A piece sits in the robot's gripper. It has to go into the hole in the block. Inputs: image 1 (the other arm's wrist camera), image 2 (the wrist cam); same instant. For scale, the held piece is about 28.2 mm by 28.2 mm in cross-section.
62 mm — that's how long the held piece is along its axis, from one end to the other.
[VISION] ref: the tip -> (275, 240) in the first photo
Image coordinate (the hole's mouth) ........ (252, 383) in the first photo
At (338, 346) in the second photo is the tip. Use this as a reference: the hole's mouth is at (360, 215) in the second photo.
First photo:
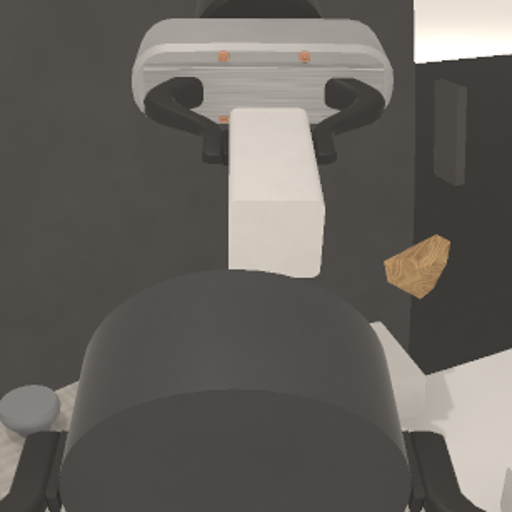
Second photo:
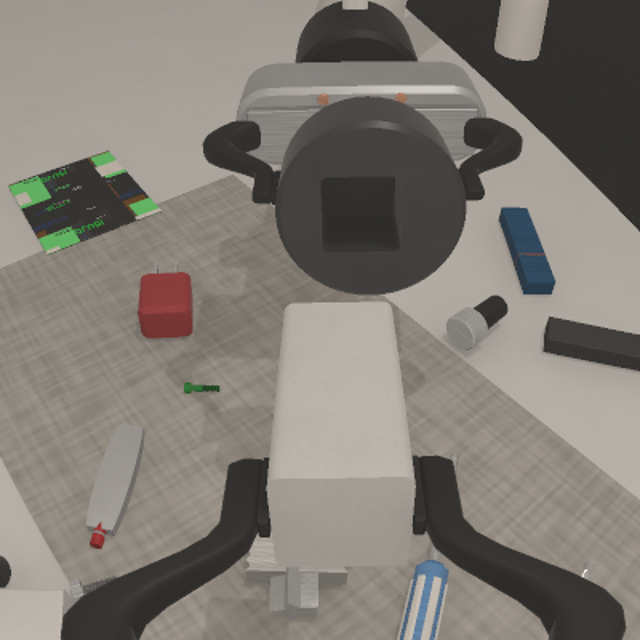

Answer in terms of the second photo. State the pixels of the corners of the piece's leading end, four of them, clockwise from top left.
(283, 303), (392, 301), (389, 386), (289, 388)
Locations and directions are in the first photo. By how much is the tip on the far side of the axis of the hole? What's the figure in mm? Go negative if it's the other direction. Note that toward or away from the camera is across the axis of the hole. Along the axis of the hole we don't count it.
8.8
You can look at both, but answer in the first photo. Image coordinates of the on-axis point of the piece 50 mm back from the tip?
(269, 158)
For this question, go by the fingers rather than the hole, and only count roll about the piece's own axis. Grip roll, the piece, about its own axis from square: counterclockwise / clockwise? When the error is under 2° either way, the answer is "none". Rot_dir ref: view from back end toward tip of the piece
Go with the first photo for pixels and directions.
none
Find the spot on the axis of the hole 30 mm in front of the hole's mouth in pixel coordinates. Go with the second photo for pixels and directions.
(364, 256)
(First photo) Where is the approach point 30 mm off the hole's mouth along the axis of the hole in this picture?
(249, 296)
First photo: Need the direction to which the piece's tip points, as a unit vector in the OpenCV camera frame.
[0.00, 0.52, -0.85]
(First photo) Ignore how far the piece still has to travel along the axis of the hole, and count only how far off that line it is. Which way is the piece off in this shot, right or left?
It's off to the right.
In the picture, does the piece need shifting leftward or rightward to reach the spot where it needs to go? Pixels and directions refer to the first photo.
It needs shifting leftward.
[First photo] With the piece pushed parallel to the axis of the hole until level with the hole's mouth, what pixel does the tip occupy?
(288, 407)
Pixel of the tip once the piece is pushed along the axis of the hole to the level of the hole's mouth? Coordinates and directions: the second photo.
(336, 237)
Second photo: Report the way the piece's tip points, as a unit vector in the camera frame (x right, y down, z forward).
[0.00, -0.45, 0.89]
